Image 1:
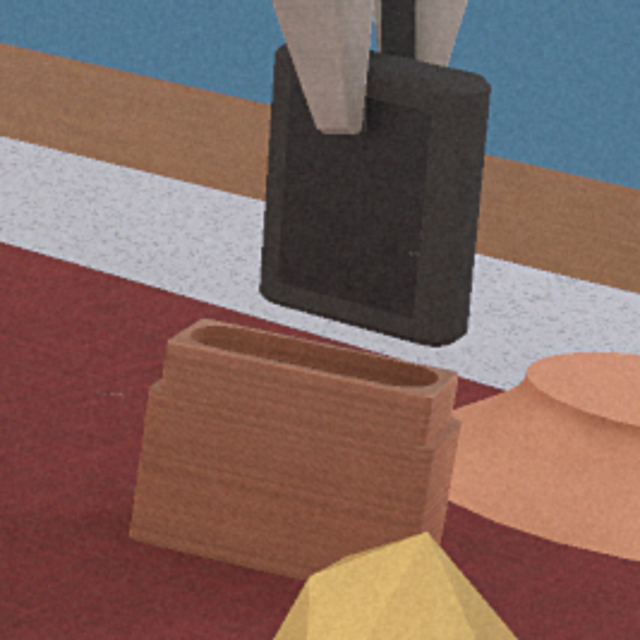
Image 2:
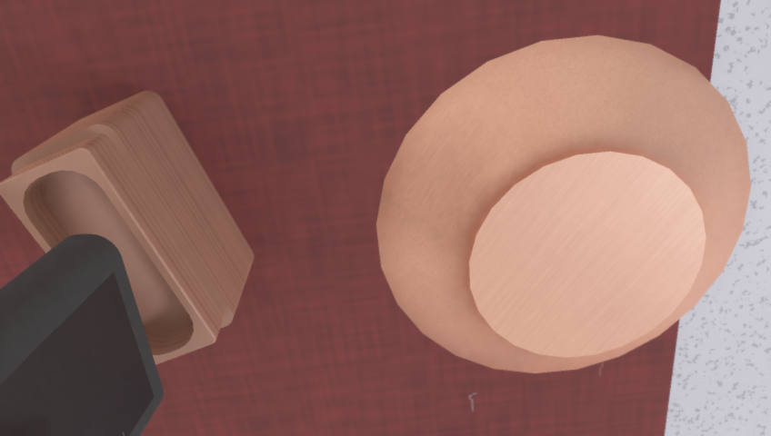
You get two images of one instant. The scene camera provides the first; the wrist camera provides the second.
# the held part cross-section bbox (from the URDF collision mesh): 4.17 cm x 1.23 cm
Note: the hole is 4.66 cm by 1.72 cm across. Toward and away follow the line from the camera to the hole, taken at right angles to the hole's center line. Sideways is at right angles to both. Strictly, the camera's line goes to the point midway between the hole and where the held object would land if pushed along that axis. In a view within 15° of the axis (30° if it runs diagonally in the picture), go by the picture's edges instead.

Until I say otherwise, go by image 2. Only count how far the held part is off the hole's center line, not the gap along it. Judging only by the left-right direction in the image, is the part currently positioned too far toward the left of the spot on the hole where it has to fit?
No

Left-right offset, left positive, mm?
-6.7 mm

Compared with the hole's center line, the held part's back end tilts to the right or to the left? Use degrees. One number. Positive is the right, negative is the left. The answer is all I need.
-6

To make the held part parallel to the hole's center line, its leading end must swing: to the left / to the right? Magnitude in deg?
left, 6°

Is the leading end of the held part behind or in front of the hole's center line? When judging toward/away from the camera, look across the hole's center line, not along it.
behind

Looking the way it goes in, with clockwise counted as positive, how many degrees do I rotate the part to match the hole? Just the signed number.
-18

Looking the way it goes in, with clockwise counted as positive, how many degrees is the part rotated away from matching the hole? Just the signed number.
+18

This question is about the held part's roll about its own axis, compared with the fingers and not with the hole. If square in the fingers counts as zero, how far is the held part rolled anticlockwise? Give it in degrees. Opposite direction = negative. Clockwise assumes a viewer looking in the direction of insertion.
+4
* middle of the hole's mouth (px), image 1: [313, 356]
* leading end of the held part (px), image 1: [361, 318]
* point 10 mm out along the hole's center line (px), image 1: [321, 303]
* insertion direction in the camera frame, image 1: [-0.11, 0.92, 0.37]
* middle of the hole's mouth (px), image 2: [113, 270]
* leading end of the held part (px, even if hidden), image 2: [118, 323]
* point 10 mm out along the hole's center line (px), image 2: [93, 296]
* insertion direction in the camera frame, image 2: [-0.03, -0.43, 0.90]
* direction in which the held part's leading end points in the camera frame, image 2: [0.09, -0.42, 0.90]
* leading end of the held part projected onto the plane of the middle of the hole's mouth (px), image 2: [133, 298]
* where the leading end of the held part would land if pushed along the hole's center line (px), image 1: [353, 364]
